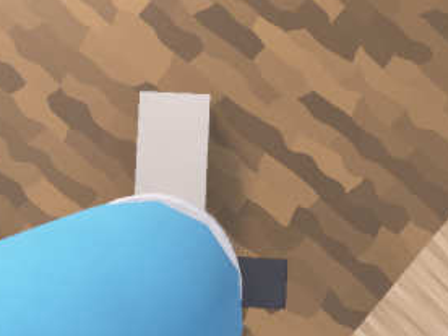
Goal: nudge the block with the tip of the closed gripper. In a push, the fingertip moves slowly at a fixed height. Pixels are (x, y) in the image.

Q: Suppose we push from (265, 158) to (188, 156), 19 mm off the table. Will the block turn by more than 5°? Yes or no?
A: No
